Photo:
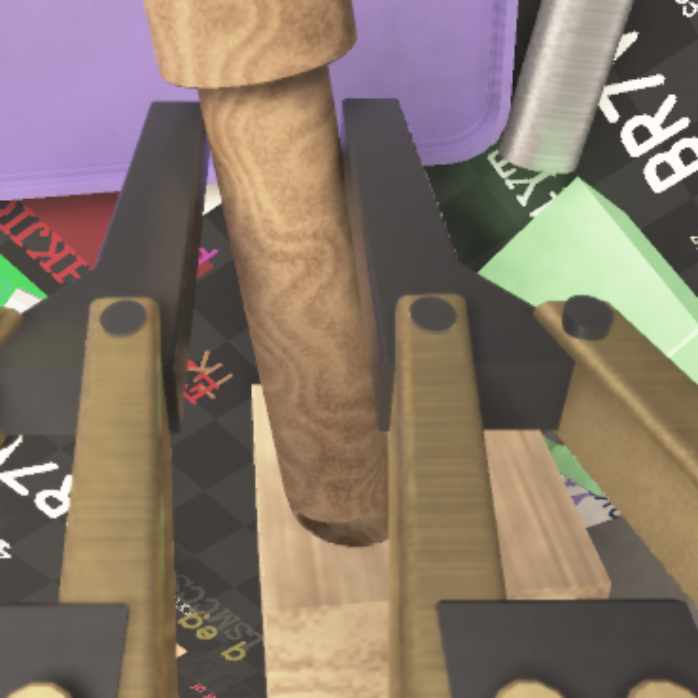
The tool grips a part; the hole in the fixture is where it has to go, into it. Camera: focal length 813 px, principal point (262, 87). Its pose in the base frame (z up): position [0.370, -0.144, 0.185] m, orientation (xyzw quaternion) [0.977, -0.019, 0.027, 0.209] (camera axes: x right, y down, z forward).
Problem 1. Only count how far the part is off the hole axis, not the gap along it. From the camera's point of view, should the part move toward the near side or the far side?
Toward the far side.
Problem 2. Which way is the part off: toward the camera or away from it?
Toward the camera, 8.8 mm.
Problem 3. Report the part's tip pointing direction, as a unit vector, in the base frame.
[0.14, -0.98, 0.10]
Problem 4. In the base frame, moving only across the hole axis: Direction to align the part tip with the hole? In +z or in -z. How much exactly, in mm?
-z, 8.3 mm
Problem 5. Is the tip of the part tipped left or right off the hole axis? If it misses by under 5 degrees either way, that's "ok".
Right
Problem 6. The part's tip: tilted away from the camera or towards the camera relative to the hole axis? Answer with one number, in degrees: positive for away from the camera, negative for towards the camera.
-4
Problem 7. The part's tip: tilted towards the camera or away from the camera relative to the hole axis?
Towards
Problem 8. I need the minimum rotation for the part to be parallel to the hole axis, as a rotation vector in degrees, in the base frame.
[6, 0, -8]
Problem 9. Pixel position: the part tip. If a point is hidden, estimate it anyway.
(337, 476)
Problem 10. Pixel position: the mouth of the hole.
(349, 488)
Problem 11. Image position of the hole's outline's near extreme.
(349, 542)
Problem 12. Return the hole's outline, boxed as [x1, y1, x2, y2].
[291, 441, 409, 542]
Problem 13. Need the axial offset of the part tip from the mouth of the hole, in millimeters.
13.5 mm
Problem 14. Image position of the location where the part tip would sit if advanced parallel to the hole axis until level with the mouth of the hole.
(337, 530)
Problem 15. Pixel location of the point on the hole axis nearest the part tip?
(351, 436)
